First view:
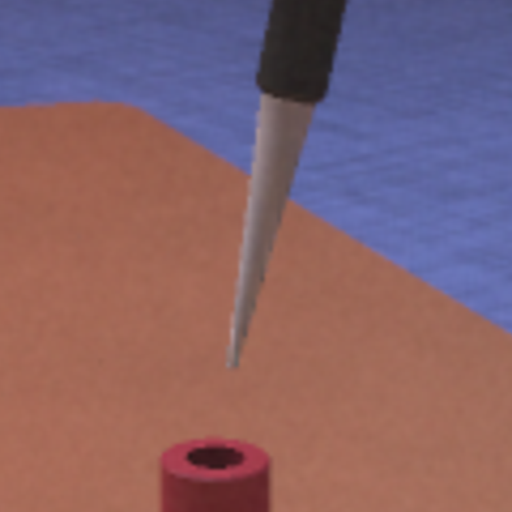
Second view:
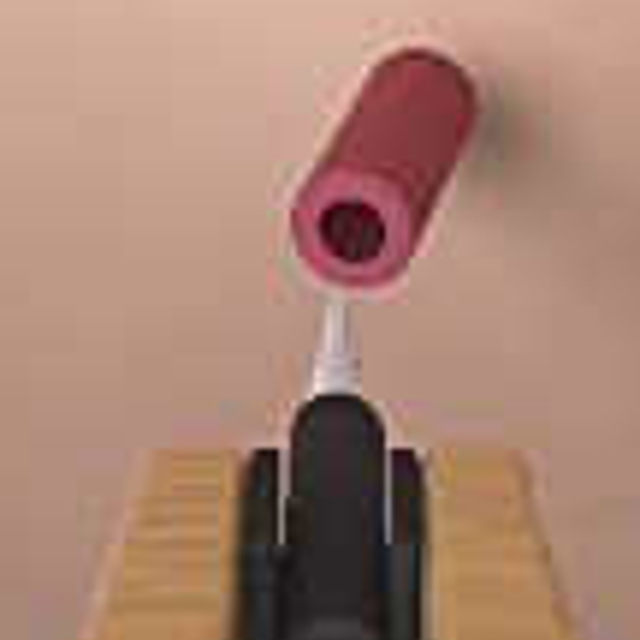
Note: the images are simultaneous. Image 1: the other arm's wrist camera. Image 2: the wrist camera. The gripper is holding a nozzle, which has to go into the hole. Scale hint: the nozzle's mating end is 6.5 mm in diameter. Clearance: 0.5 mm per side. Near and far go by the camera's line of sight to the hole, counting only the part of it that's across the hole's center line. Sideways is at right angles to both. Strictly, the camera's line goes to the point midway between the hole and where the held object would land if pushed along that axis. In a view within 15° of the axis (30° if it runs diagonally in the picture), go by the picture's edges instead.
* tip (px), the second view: (340, 294)
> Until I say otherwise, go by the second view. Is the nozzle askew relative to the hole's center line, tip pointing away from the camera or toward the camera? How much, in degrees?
away, 10°
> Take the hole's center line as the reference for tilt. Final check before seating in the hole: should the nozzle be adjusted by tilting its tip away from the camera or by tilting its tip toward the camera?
It should be adjusted by tilting its tip 10° toward the camera.
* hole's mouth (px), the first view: (215, 457)
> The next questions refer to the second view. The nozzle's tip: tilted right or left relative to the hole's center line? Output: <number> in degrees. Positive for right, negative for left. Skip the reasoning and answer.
-9
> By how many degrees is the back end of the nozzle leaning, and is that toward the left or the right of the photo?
9°, toward the right.
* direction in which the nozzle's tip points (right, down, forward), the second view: [0.00, -0.42, 0.91]
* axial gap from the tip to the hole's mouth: 12.1 mm
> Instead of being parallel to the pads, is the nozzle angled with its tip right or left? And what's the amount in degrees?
0°
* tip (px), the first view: (231, 367)
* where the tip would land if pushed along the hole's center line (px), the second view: (366, 244)
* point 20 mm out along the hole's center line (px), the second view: (306, 316)
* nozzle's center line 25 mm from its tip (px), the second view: (338, 395)
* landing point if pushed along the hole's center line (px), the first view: (230, 460)
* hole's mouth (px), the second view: (352, 231)
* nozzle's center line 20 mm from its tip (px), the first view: (266, 204)
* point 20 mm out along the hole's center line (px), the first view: (217, 302)
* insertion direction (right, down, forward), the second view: [0.23, -0.48, 0.85]
